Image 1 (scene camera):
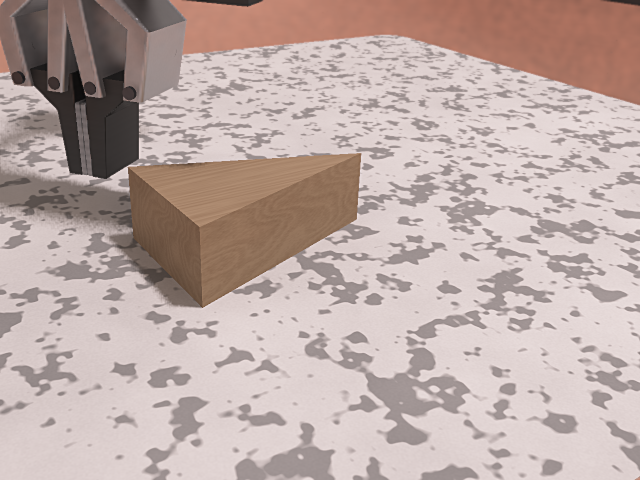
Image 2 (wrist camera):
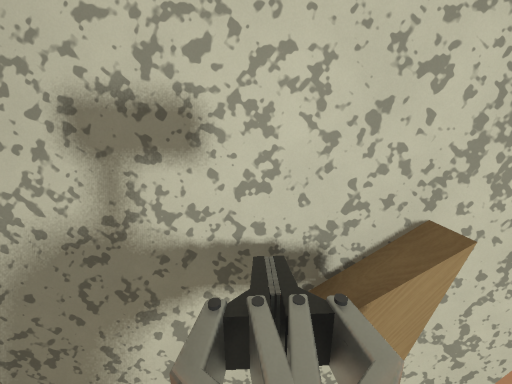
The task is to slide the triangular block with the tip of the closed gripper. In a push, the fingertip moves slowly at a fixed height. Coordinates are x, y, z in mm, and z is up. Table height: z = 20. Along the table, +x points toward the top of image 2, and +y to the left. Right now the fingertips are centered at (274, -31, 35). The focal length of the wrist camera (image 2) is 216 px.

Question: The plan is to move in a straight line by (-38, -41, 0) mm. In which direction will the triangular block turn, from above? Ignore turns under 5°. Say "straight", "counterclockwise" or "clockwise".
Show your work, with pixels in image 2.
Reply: The push goes from (268, 276) to (339, 331).
In image 2, it goes mostly right.
The center of mass is at (379, 300).
The push's line passes below the center of mass.
Pushing right, below the center of mass, turns it counterclockwise.
Answer: counterclockwise

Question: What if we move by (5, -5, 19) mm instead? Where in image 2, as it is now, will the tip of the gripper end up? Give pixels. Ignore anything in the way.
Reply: (284, 292)
